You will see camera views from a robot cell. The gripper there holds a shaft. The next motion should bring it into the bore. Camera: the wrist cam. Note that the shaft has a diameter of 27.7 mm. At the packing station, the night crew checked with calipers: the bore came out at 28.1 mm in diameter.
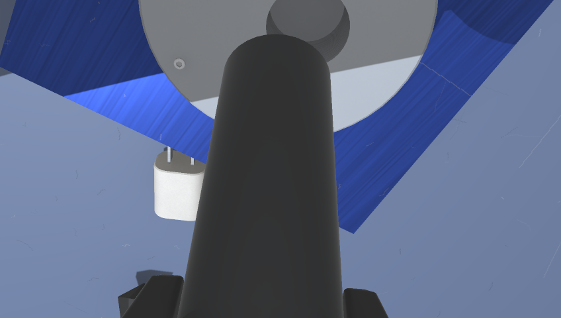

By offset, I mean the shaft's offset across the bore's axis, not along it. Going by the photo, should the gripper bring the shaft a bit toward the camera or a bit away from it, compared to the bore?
A bit away from the camera, 2.3 mm.
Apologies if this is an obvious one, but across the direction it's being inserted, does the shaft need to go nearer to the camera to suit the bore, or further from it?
further
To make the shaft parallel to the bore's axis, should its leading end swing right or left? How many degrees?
0°
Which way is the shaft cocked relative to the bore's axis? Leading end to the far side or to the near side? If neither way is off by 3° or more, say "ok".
near side
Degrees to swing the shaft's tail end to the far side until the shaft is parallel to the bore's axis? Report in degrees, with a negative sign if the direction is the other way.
-12
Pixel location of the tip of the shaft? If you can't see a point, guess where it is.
(277, 76)
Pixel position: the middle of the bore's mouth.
(307, 28)
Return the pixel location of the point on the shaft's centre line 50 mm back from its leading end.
(267, 230)
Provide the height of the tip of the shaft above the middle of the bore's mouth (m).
0.0450 m
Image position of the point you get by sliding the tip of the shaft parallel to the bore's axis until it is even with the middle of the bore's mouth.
(281, 20)
